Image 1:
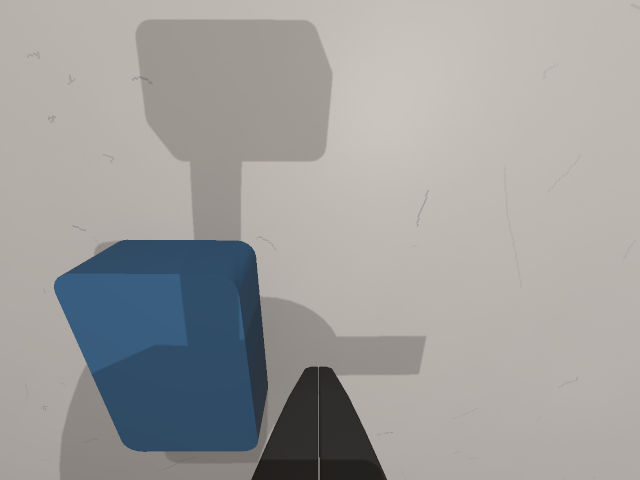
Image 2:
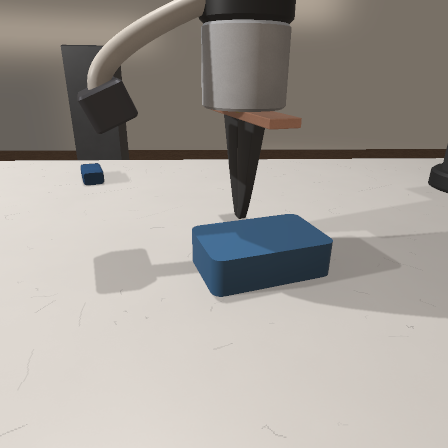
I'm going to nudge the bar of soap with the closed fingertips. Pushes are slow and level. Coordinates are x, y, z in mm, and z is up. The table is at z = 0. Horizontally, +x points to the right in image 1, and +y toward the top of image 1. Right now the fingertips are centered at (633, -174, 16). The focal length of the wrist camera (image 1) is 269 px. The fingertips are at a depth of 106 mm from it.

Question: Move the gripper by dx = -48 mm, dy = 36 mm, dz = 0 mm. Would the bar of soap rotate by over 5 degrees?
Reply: Yes

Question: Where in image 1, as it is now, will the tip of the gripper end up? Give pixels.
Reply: (175, 295)

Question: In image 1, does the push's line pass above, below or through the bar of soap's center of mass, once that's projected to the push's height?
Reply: Above it
